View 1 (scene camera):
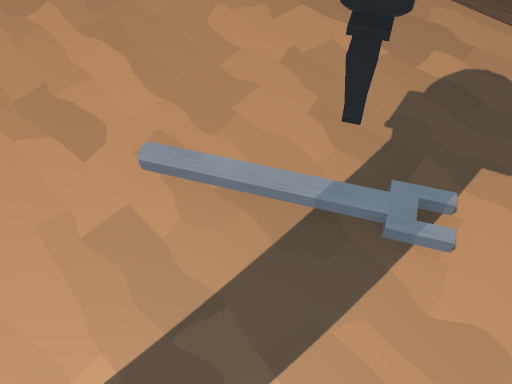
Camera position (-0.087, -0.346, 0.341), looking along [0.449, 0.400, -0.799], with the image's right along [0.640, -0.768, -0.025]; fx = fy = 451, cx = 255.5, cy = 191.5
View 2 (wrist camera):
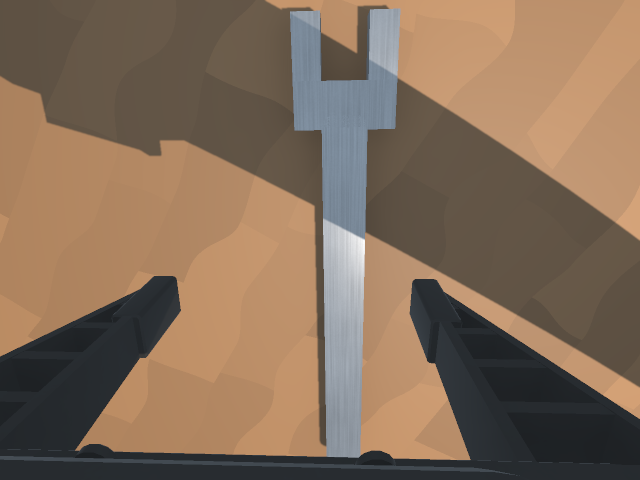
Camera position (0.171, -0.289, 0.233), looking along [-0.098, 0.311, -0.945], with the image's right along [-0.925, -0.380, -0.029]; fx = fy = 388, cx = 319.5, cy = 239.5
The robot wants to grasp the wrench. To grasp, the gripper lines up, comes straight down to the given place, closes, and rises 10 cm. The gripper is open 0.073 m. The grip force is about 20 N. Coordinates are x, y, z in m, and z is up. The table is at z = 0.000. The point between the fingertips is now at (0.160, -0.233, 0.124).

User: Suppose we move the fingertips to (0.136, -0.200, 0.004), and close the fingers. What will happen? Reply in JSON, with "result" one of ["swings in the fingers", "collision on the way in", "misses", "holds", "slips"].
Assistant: {"result": "holds"}
